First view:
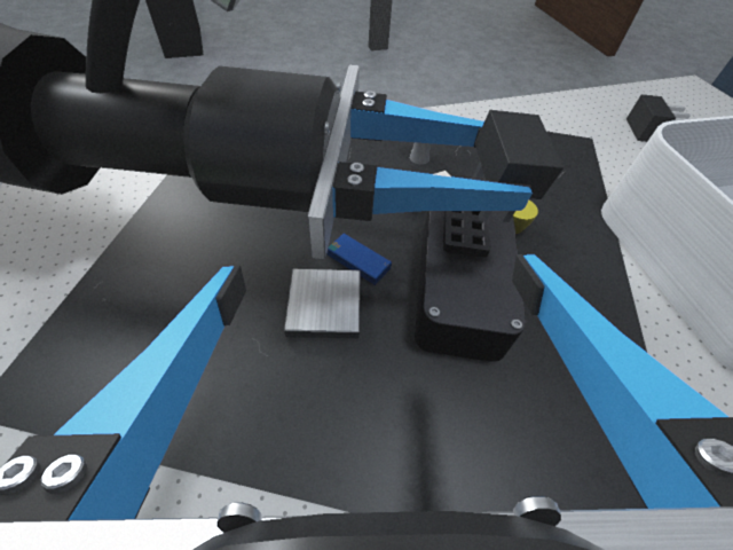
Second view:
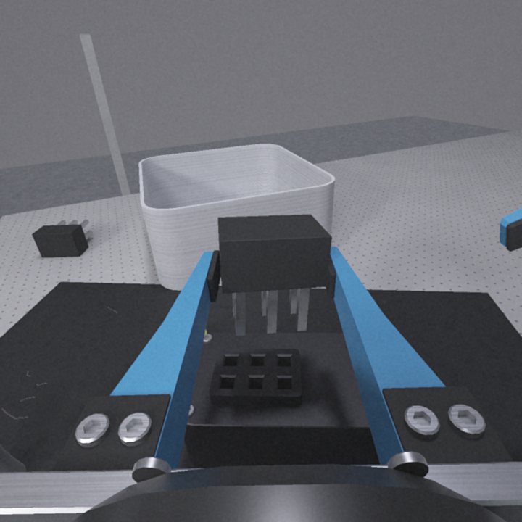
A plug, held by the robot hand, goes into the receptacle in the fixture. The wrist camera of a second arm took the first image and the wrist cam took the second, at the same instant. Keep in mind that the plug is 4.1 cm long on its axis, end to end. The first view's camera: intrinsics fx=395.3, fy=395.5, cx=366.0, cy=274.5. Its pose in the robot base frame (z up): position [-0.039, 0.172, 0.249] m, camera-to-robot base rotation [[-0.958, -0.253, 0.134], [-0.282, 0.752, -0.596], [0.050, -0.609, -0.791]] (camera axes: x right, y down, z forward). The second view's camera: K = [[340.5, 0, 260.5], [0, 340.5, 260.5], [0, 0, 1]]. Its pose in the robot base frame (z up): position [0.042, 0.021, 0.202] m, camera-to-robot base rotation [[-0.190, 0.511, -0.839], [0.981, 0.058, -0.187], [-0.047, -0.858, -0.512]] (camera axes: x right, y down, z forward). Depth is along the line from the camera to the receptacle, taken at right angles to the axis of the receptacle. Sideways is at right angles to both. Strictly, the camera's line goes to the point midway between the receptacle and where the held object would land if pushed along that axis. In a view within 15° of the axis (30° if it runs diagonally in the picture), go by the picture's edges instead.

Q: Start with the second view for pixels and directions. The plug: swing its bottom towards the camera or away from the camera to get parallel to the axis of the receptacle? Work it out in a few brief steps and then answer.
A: If it were straight, the plug would be seen about 49° from end-on
It's seen about 55° from end-on
Its upper end leans 55 - 49 = 6° away from the camera, so its bottom points towards the camera
Final answer: away
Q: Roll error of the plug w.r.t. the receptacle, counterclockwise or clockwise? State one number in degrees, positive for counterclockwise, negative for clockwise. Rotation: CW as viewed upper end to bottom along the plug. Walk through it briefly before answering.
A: Across its bottom, its midline runs from (234, 323) to (301, 318)
Matched to the receptacle, that would run from (234, 320) to (302, 322)
So it's rolled about 11° counterclockwise
Final answer: 11
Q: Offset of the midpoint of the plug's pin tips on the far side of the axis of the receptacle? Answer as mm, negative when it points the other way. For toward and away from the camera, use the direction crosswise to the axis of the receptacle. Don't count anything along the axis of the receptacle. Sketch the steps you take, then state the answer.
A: The second view: bottom at (268, 321), receptacle at (256, 370)
The first view: bottom at (488, 201), receptacle at (467, 223)
Let g be the gap along the axis, d the offset away from the second view's camera, and s the offset to the right in the second view
s ≈ 6.1 mm
In the second view it looks 18.7 mm out along the axis: 0.66 g + 0.75 d - 0.02 s = 18.7
In the first view it looks 6.4 mm across the axis (right is positive): 0.94 d + 0.33 s = 6.4
Solving: g = 23.2 mm, d = 4.7 mm
Final answer: 4.7
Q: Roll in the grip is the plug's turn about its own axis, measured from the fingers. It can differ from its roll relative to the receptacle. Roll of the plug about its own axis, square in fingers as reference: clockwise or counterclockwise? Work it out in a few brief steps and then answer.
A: Across its bottom, its midline runs from (234, 323) to (301, 318)
Square in the fingers, that would run from (234, 320) to (302, 321)
So it's rolled about 9° counterclockwise
Final answer: counterclockwise
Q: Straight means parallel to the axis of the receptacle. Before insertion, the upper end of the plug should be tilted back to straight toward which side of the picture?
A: Left
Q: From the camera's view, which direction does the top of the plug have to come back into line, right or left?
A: Left
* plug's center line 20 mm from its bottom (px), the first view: (504, 173)
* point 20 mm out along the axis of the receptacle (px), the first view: (476, 197)
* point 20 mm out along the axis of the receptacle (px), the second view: (254, 336)
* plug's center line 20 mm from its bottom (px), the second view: (269, 278)
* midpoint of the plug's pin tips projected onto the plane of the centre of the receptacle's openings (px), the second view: (270, 361)
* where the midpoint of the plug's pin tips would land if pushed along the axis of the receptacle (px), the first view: (476, 231)
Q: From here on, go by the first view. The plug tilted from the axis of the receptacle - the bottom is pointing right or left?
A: left
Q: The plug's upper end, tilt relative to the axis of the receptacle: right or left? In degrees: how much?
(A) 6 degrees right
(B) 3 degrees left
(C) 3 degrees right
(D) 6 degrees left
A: A
